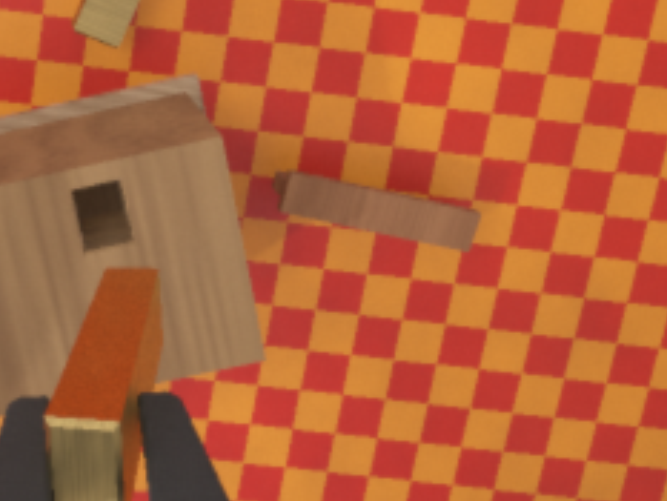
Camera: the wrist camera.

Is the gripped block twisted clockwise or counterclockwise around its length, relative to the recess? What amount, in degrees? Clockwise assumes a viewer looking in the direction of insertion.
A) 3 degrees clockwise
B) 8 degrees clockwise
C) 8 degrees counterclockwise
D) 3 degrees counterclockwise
B

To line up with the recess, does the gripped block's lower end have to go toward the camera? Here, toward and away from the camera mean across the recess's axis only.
no

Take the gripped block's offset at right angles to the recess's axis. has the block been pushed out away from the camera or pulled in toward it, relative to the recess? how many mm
pulled in toward the camera, 6.4 mm

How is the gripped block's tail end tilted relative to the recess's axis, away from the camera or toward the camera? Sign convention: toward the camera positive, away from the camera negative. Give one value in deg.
8

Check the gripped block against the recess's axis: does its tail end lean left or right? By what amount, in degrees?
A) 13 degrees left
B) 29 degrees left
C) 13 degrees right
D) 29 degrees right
A

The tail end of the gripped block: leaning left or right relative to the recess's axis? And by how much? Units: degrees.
13 degrees left

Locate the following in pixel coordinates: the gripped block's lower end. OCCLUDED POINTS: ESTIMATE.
(134, 302)

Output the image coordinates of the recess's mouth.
(103, 216)

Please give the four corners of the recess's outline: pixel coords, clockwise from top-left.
(71, 191), (120, 180), (134, 242), (85, 252)

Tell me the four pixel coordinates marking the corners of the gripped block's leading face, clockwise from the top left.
(111, 269), (155, 271), (158, 335), (114, 333)

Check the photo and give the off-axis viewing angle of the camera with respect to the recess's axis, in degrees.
23

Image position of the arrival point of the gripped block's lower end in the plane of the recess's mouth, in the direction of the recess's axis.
(102, 193)

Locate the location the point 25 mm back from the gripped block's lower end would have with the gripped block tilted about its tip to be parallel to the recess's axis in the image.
(155, 374)

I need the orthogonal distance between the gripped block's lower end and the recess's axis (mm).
6.6
